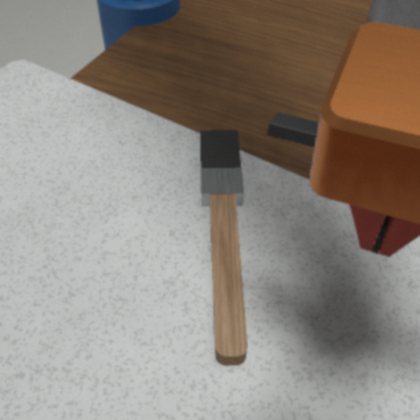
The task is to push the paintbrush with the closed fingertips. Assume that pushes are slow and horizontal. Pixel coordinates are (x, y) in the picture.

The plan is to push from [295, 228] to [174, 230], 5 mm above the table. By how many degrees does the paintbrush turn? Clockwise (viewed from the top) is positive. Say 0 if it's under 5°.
24
